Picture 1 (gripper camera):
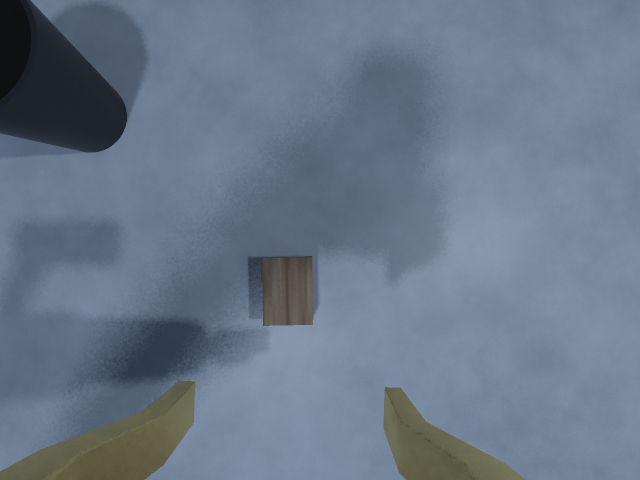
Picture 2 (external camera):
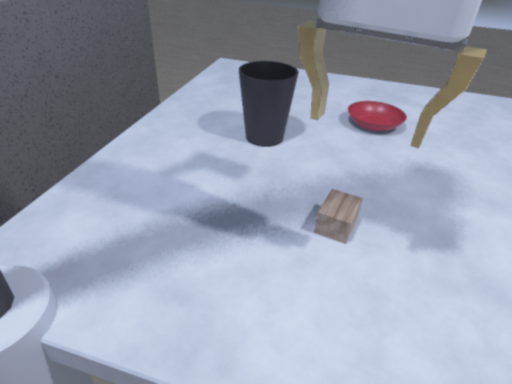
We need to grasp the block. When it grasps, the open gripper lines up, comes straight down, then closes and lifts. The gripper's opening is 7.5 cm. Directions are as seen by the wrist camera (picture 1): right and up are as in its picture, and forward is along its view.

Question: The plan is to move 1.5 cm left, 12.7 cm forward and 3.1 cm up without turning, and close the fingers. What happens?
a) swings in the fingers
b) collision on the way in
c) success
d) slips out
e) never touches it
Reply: c

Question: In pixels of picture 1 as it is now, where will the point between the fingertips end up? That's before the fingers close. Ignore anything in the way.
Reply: [284, 285]

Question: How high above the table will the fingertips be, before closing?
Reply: 0.7 cm

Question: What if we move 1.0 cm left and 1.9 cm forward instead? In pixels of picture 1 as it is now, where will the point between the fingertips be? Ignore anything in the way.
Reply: [271, 385]

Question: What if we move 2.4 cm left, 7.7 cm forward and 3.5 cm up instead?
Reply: [261, 289]
